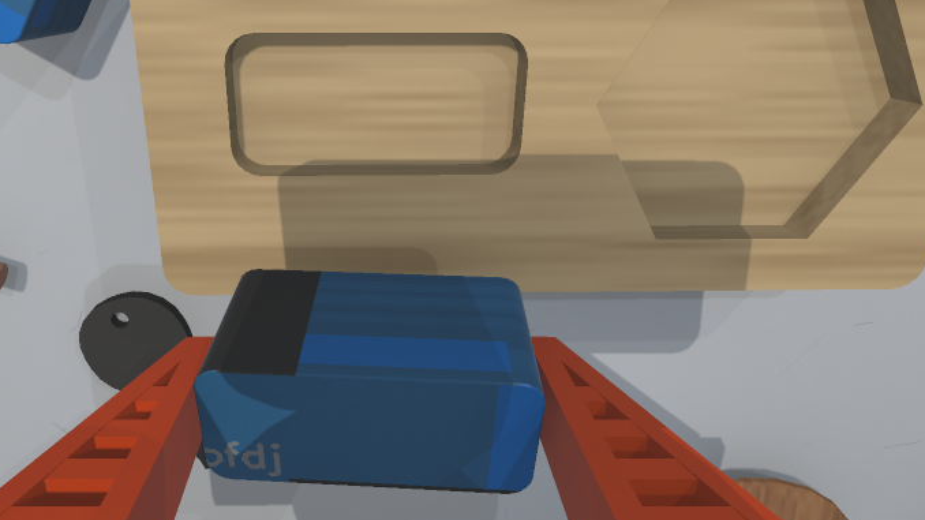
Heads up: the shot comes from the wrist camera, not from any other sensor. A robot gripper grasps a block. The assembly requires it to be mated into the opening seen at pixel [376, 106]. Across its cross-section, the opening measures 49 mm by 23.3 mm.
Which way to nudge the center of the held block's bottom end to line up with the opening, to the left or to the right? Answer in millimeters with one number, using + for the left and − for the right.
-3.1
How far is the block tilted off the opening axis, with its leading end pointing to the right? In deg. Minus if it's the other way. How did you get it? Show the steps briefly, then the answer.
Leading end at (378, 323)
20 mm back along its center line: (369, 407)
If it were straight, that would be at (382, 391)
The difference has a component of 14.4 px to the left
At about 7.08 px/mm, that's 14.4 / 7.08 = 2.0 mm
Its back end leans asin(2.0 / 20) = 6° that way, so its leading end points to the right
So: 6
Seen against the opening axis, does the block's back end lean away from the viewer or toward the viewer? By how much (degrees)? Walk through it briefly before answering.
If it were straight, the block would be seen about 28° from end-on
It's seen about 36° from end-on
Its back end leans 36 - 28 = 8° away from the viewer, so its leading end points toward the viewer
So: Away, 8°
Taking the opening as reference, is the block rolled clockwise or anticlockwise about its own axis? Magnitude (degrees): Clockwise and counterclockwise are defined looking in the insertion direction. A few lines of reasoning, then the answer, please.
Across its leading end, its midline runs from (243, 318) to (516, 329)
Matched to the opening, that would run from (243, 318) to (516, 329)
So it's rolled about 0°
So: 0°
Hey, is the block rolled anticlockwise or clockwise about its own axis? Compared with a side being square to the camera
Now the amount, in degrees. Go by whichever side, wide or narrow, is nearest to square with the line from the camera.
Anticlockwise, 5°
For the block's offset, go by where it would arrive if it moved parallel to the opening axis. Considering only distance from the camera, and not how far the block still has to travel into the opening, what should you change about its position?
Move it closer to the camera
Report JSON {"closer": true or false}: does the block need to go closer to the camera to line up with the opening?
{"closer": true}
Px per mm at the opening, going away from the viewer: 6.1
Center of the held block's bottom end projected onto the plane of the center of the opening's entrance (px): (376, 294)
